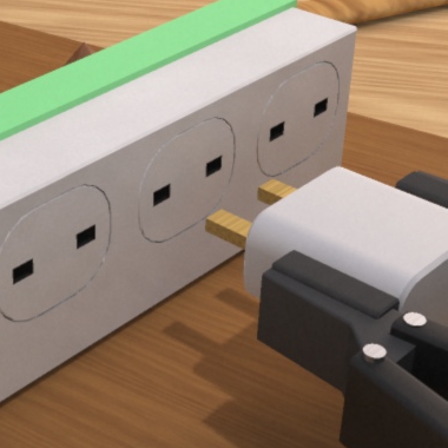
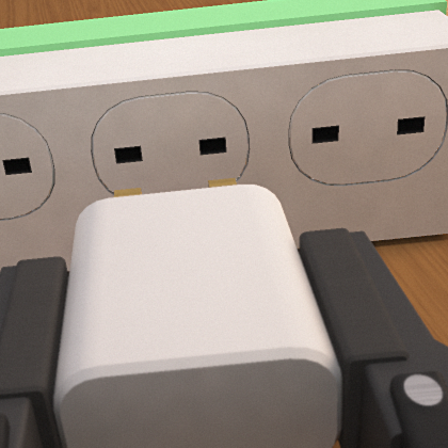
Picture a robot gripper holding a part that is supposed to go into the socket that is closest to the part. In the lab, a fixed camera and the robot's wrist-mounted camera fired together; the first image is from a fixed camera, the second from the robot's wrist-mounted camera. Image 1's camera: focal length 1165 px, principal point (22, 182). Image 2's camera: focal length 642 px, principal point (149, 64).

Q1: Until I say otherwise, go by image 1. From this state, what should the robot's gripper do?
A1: It's lined up and straight, so push it straight in.
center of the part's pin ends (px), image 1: (238, 203)
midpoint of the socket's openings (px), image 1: (188, 180)
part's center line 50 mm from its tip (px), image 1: (404, 278)
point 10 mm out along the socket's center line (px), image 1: (216, 193)
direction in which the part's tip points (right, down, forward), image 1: [-0.68, -0.35, 0.65]
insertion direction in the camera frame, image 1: [-0.68, -0.35, 0.65]
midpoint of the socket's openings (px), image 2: (170, 150)
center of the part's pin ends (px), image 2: (175, 189)
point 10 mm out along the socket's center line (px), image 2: (172, 171)
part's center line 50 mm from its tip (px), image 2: (194, 365)
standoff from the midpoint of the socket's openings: 17 mm
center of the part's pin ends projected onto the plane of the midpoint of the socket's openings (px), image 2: (171, 151)
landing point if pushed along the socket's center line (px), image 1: (188, 181)
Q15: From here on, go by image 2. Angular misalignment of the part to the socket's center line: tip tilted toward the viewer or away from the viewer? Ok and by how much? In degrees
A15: away, 0.1°
